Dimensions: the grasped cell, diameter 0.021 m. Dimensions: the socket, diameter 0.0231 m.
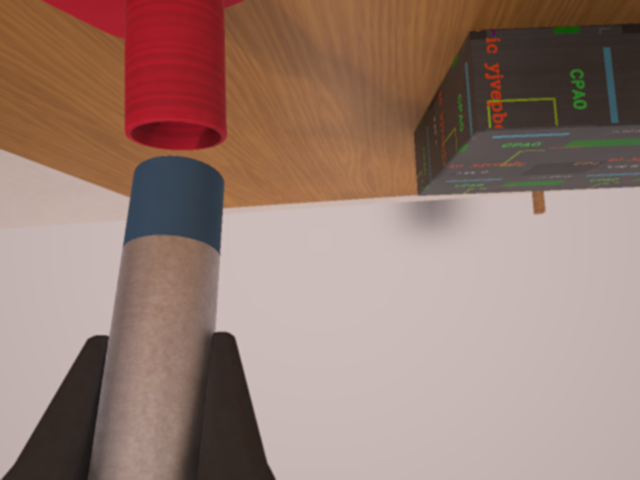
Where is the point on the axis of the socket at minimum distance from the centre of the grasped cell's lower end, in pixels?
(177, 189)

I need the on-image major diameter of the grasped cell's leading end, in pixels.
91

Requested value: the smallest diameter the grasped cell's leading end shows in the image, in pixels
45

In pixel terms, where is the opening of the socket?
(176, 136)

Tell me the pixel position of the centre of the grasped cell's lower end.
(180, 179)

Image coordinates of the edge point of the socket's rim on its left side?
(130, 134)

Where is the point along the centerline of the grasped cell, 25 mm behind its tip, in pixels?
(169, 277)

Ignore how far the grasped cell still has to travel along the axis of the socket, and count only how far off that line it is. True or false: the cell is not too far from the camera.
True

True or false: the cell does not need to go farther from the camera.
False

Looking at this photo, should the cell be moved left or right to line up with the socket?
It should be moved left.

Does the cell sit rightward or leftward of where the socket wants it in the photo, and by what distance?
Rightward, 0.7 mm

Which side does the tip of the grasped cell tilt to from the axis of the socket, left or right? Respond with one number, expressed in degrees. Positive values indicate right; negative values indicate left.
+5

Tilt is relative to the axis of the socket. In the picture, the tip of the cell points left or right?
right

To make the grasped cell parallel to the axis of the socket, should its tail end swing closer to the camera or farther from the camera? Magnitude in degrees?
18° farther

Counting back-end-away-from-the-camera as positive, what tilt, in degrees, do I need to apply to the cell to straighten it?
18 degrees

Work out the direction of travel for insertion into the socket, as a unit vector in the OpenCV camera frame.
[-0.04, -0.99, 0.12]

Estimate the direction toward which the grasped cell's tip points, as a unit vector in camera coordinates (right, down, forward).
[-0.03, -0.91, 0.42]

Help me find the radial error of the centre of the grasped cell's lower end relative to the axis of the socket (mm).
11.2
